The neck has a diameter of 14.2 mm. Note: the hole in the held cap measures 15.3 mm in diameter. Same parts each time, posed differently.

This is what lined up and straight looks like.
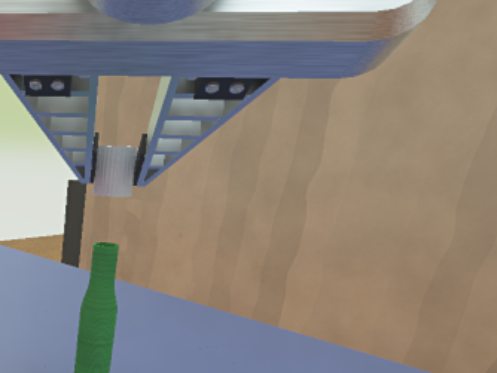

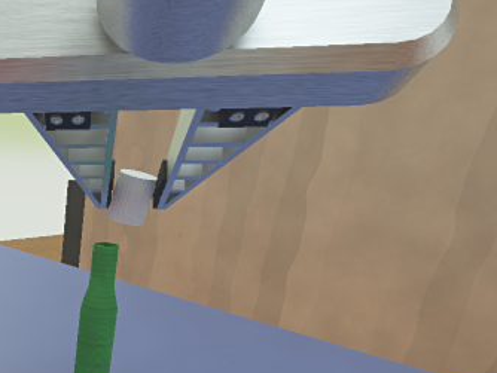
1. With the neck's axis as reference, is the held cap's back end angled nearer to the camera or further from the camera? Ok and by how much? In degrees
Nearer, 6.3 degrees
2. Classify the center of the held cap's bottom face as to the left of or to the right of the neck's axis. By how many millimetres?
Right, 8.3 mm
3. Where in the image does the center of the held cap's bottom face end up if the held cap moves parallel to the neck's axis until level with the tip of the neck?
[121, 244]

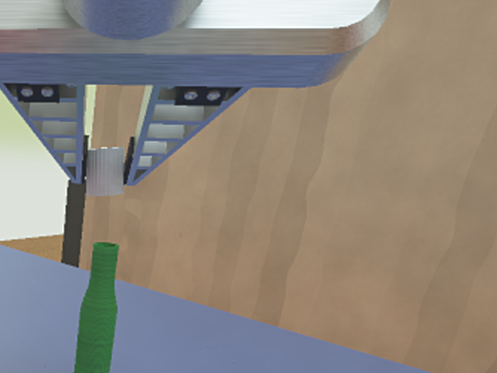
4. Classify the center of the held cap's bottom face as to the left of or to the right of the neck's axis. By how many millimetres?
Left, 3.9 mm
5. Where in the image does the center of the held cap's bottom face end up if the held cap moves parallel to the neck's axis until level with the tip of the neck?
[99, 239]
